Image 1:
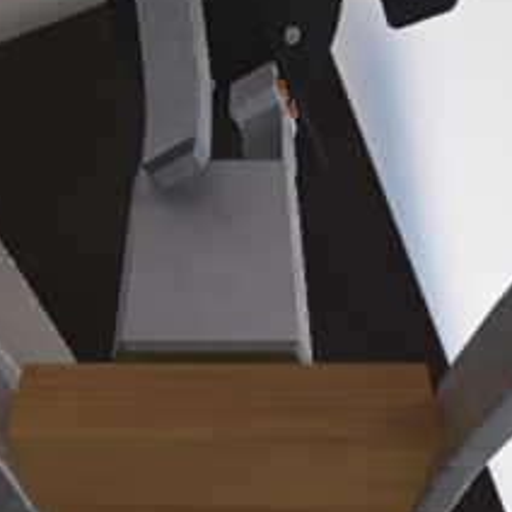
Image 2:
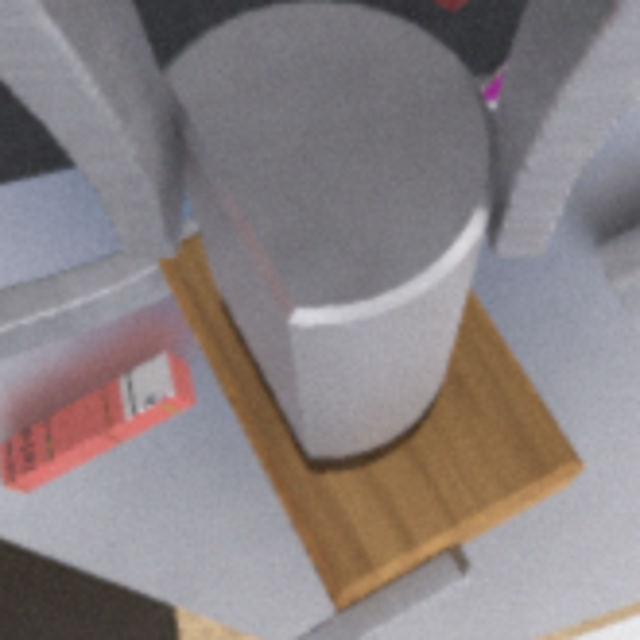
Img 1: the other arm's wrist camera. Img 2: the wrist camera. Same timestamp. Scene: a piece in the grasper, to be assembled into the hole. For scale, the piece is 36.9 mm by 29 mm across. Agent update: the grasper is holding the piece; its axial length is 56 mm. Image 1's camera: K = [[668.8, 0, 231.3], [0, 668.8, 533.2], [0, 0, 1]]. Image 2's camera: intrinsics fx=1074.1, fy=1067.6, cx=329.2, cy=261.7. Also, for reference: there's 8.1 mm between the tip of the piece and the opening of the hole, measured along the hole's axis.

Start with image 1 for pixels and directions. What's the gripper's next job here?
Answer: It's lined up and straight, so push it straight in.
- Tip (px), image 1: [212, 389]
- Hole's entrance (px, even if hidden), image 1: [211, 423]
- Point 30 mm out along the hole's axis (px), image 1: [213, 307]
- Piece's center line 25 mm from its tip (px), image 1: [213, 297]
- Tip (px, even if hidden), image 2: [324, 335]
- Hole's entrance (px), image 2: [324, 353]
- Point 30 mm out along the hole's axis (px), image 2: [319, 279]
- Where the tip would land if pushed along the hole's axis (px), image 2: [325, 352]
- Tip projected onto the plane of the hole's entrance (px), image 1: [211, 423]
